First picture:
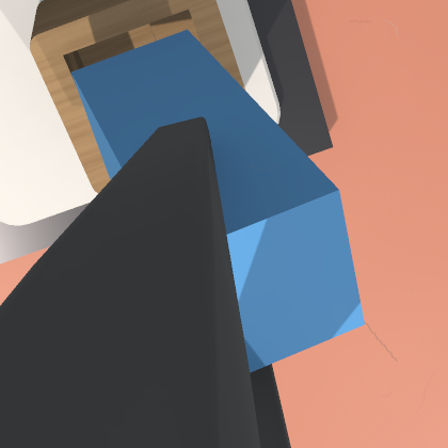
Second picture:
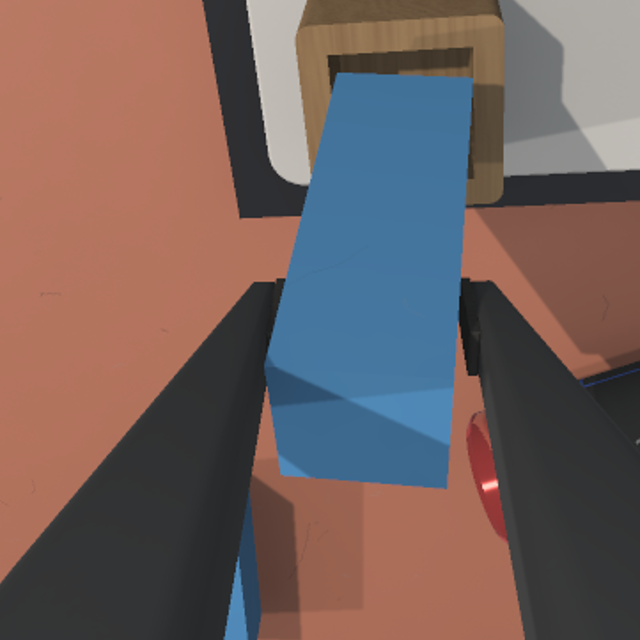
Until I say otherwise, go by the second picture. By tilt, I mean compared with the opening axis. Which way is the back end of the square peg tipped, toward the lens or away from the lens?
Away from the lens
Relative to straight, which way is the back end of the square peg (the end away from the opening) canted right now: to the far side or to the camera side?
Far side
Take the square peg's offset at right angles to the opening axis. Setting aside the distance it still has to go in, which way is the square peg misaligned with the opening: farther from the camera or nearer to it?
Nearer
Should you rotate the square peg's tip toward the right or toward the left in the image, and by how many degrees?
Toward the left, 4°
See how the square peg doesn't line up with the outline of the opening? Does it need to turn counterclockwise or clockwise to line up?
counterclockwise
